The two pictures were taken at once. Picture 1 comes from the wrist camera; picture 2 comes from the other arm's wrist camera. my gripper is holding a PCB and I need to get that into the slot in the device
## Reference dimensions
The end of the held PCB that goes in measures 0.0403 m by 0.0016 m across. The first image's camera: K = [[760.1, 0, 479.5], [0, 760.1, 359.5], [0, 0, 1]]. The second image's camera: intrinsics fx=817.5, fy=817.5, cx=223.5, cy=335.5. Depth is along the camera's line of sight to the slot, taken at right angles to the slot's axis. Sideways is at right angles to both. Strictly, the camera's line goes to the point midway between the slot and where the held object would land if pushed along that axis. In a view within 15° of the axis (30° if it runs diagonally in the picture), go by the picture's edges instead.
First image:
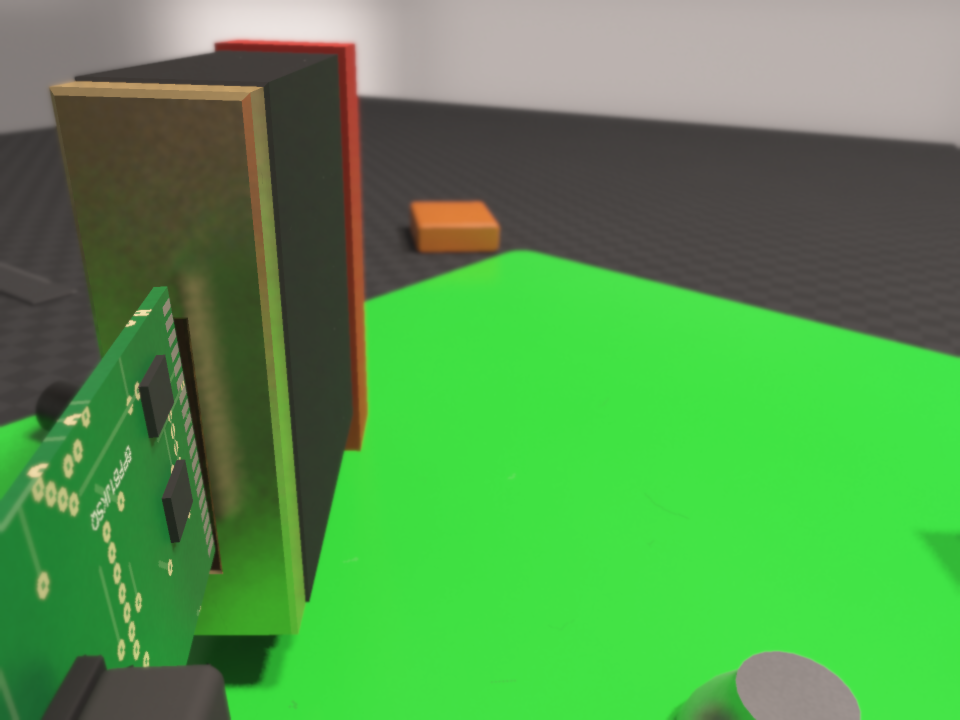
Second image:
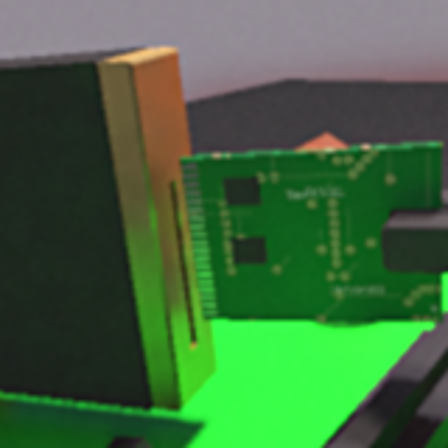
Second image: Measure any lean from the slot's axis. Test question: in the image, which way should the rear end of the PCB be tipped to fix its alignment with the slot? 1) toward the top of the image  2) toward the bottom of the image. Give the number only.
2

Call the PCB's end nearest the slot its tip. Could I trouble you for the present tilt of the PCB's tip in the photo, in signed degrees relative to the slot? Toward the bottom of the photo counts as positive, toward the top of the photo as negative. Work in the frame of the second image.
+2°

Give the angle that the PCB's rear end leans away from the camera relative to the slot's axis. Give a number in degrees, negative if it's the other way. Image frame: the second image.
6

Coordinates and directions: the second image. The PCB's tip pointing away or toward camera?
toward

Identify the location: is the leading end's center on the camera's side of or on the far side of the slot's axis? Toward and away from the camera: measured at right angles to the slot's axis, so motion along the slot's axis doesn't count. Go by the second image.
Camera's side

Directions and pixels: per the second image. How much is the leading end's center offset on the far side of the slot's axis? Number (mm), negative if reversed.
-1.6

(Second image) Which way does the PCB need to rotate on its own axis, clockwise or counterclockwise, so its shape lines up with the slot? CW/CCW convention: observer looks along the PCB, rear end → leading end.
Clockwise

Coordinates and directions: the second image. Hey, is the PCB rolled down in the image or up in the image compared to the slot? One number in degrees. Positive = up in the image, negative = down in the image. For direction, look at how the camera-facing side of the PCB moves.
-2

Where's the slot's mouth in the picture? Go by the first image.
[195, 456]

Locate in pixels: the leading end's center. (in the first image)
[187, 428]

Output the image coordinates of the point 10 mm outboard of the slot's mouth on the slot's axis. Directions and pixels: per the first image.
[171, 497]

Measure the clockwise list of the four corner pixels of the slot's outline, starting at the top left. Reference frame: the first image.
[165, 319], [185, 320], [220, 572], [203, 572]

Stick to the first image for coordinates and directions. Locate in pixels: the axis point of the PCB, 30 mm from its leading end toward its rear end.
[128, 578]

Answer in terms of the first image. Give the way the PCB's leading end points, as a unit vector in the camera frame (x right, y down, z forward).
[-0.15, -0.41, 0.90]

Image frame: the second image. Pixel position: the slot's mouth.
[183, 266]

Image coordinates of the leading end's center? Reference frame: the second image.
[192, 242]

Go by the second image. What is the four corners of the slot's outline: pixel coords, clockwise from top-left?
[170, 183], [174, 180], [196, 342], [192, 346]

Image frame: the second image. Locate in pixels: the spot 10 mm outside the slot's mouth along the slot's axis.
[222, 268]

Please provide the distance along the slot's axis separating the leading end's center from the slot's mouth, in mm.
2.8 mm

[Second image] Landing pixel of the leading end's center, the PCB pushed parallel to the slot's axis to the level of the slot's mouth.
[181, 242]

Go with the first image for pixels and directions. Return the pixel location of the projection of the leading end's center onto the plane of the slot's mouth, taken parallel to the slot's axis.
[193, 418]
